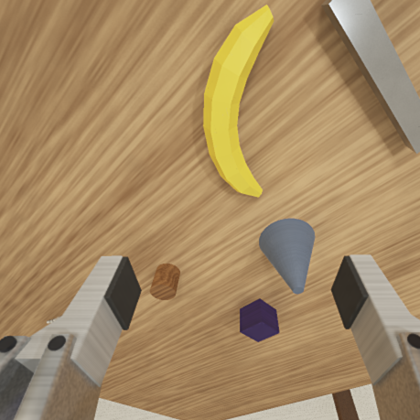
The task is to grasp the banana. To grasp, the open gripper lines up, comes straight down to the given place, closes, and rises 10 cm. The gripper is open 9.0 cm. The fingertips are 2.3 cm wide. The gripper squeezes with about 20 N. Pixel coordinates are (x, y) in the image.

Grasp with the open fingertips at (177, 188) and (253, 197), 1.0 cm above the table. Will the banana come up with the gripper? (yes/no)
no
